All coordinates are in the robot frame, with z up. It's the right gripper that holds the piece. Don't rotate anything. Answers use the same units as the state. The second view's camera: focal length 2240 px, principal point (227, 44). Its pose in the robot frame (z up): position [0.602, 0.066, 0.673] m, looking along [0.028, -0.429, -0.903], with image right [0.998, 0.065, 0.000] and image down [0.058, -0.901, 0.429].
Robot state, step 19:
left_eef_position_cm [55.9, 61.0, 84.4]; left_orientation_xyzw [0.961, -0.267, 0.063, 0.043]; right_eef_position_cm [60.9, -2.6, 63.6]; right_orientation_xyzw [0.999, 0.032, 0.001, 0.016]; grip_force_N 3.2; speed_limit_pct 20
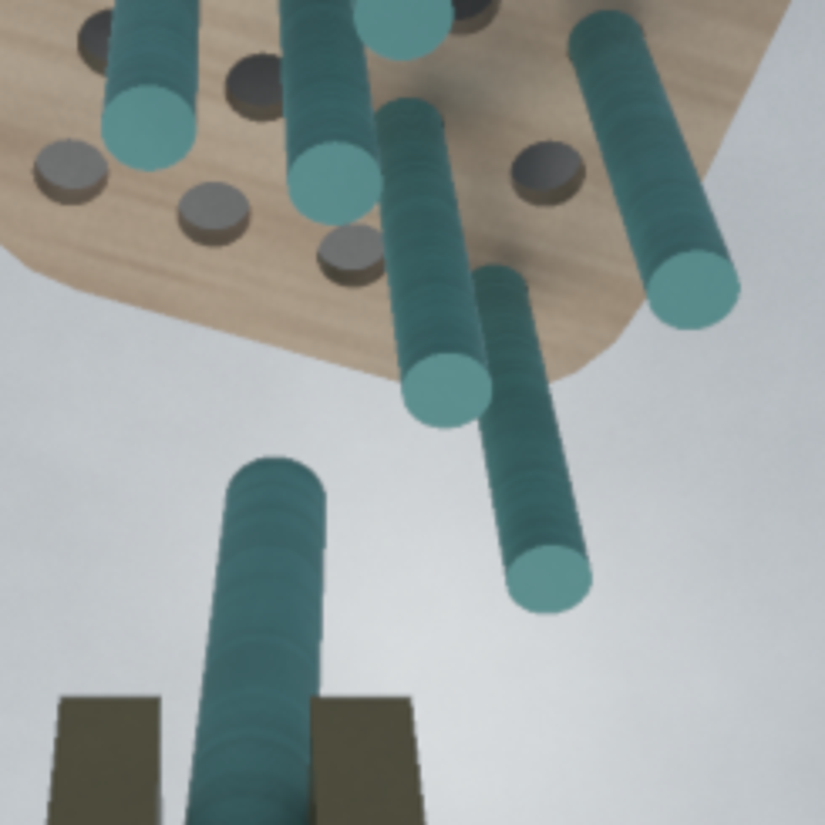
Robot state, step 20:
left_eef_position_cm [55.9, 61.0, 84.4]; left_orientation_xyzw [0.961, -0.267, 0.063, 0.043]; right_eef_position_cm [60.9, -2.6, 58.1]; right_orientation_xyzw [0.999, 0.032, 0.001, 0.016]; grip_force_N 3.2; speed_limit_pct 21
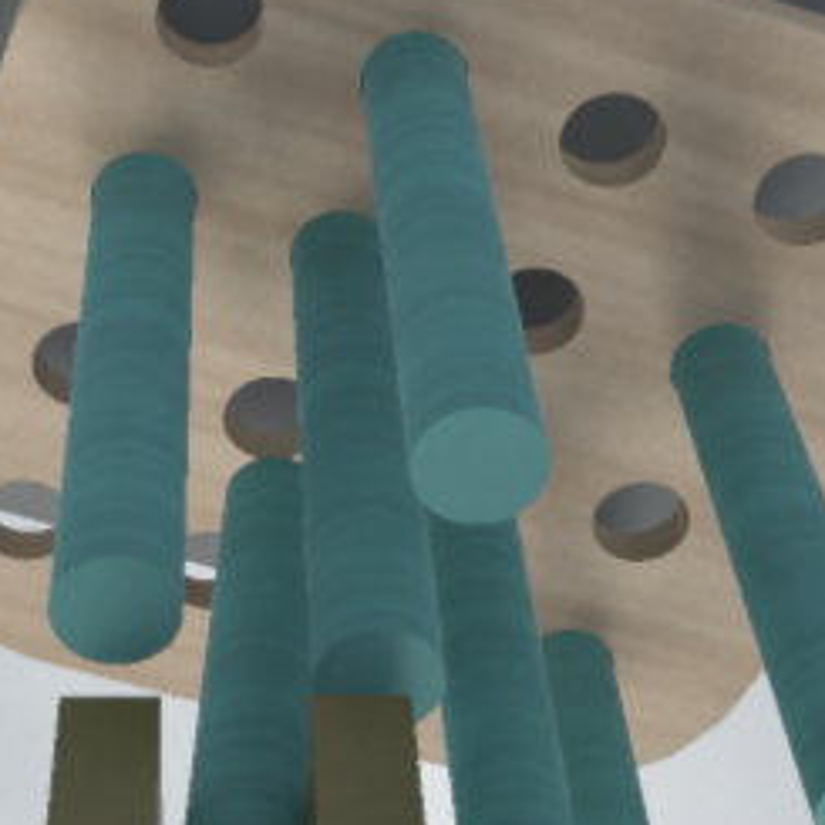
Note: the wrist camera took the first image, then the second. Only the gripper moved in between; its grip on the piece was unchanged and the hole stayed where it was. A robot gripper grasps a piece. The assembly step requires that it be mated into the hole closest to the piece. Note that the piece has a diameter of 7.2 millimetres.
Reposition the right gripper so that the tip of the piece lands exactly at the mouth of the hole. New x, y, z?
[60.9, -2.6, 57.1]
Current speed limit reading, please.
21%
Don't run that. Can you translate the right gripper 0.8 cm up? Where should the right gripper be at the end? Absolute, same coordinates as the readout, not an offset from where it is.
[60.9, -2.6, 58.9]
